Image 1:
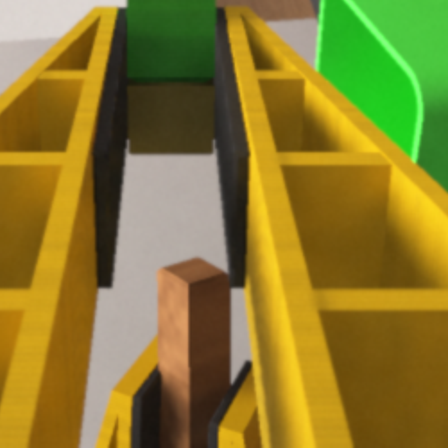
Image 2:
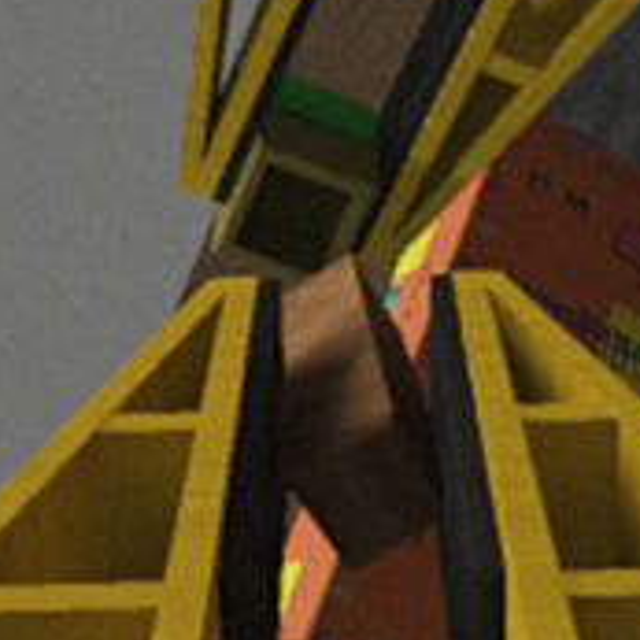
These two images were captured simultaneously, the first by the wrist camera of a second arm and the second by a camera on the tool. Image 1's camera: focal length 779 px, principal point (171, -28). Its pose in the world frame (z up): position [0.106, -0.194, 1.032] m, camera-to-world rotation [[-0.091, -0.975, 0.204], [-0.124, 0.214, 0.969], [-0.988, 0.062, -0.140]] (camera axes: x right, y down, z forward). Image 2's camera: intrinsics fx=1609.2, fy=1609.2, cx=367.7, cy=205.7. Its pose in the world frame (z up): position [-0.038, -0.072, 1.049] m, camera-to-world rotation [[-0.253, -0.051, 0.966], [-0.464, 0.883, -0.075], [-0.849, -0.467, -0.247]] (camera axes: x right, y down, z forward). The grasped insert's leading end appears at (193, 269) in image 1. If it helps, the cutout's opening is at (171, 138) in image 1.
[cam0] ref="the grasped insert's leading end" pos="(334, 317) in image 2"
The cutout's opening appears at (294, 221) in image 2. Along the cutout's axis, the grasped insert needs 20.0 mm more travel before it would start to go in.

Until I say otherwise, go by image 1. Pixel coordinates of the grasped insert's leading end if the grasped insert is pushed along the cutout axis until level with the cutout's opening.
(194, 143)

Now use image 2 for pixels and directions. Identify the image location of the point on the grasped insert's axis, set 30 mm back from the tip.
(366, 473)

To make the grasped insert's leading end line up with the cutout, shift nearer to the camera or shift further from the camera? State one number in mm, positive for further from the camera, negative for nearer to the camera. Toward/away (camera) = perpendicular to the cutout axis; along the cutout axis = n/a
0.3

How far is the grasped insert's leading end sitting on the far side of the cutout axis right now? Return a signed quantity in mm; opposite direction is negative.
-0.3

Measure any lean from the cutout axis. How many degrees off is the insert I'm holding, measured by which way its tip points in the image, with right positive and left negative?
-4°

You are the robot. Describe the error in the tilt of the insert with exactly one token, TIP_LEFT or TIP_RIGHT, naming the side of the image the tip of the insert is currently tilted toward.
TIP_LEFT

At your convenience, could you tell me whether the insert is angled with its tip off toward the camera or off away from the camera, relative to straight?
Away

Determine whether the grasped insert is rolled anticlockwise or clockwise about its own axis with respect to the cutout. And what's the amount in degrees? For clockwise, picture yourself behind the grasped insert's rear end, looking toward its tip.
clockwise, 35°

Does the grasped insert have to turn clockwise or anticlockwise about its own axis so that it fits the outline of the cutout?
anticlockwise

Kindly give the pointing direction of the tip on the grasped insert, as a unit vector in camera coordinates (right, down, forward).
[-0.09, -0.25, 0.96]

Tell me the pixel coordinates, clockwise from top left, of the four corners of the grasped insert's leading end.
(275, 306), (347, 261), (392, 328), (321, 372)

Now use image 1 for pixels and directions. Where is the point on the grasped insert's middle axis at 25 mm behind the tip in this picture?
(195, 433)

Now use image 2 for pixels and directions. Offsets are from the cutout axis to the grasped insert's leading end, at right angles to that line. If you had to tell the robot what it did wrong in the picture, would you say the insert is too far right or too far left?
I'd say it's too far right.

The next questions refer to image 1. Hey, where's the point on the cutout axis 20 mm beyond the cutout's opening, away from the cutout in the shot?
(171, 263)

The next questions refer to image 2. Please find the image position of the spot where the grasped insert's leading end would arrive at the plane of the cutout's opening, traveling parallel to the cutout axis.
(334, 219)

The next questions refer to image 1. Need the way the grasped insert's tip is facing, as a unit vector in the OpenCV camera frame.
[-0.01, -1.00, -0.05]

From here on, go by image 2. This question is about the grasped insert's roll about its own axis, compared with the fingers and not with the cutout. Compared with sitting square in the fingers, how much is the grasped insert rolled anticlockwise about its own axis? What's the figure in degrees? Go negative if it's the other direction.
31

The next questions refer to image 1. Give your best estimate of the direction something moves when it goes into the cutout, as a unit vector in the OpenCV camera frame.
[0.00, -0.98, -0.19]
